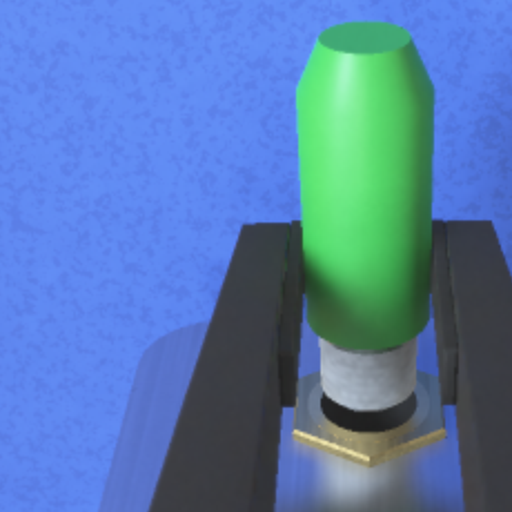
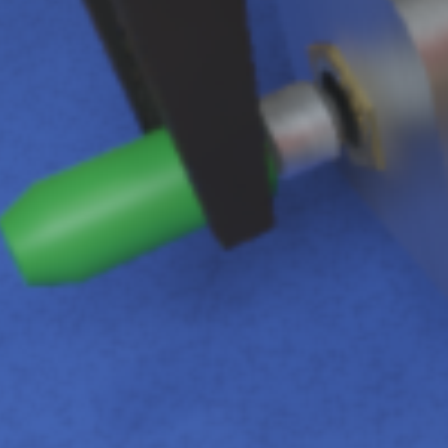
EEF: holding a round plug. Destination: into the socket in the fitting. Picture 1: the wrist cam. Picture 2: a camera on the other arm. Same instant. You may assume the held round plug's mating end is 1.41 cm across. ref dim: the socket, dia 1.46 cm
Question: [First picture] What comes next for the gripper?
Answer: It's lined up and straight, so push it straight in.
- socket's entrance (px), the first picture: (368, 402)
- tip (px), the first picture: (368, 391)
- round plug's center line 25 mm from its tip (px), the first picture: (367, 247)
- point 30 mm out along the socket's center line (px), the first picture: (366, 228)
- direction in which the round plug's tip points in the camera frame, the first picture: [0.02, 0.83, 0.55]
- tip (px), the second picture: (330, 113)
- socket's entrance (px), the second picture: (340, 108)
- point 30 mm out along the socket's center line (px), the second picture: (175, 181)
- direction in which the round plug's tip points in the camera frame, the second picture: [0.83, -0.39, 0.41]
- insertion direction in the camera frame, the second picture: [0.83, -0.39, 0.40]
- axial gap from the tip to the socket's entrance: 2.0 mm
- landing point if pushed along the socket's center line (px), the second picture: (340, 108)
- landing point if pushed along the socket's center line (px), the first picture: (369, 401)
